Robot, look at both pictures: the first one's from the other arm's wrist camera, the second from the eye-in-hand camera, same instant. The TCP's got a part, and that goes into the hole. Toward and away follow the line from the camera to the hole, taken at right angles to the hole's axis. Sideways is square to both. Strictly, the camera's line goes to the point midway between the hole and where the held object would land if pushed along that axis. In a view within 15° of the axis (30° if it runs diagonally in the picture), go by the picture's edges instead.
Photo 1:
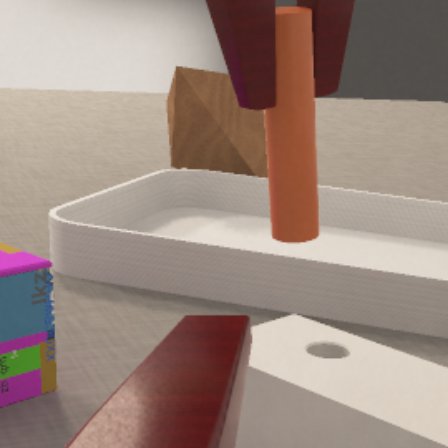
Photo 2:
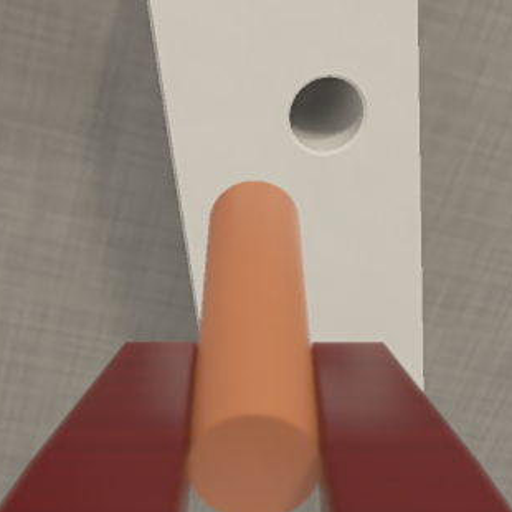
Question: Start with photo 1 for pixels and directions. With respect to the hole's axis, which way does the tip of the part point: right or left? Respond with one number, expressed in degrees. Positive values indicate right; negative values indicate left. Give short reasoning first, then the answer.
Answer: Tip at (295, 234)
50 mm back along its center line: (285, 15)
If it were straight, that would be at (309, 14)
The difference has a component of 23.3 px left
At about 4.58 px/mm, that's 23.3 / 4.58 = 5.1 mm
Its rear end leans asin(5.1 / 50) = 6° that way, so its tip points right
So: 6
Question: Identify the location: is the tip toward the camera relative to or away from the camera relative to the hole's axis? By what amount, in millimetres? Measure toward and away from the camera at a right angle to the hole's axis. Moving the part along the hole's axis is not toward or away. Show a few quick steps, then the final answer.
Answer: Photo 1: tip at (295, 234), hole at (328, 349)
Photo 2: tip at (254, 223), hole at (327, 116)
Let g be the gap along the axis, d the offset away from photo 1's camera, and s the offset to the right in photo 1
s ≈ -10.4 mm
In photo 1 it looks 27.1 mm out along the axis: 0.93 g + 0.36 d + 0.01 s = 27.1
In photo 2 it looks -14.8 mm across the axis (right is positive): 0.97 d + 0.23 s = -14.8
Solving: g = 34.2 mm, d = -12.8 mm
So: Toward, 12.8 mm
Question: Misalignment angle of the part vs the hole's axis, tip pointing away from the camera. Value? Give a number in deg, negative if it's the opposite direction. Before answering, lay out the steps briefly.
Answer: If it were straight, the part would be seen about 76° from end-on
It's seen about 70° from end-on
Its rear end leans 76 - 70 = 6° toward the camera, so its tip points away from the camera
So: 6
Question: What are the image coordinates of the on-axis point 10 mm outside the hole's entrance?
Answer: (331, 314)
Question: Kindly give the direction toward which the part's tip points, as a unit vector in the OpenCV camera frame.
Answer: [0.01, 0.89, 0.46]
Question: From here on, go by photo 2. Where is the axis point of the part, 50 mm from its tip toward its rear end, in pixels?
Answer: (254, 461)
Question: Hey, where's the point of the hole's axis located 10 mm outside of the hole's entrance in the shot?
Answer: (340, 138)
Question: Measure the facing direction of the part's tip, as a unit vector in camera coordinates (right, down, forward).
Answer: [0.00, -0.55, 0.83]
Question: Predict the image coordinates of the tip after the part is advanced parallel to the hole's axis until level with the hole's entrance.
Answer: (222, 132)
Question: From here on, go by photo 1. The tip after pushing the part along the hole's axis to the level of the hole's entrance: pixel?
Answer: (287, 364)
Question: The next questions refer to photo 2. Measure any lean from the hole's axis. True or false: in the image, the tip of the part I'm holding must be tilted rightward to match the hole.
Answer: False
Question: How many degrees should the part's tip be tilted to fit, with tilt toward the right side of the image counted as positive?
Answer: -7°
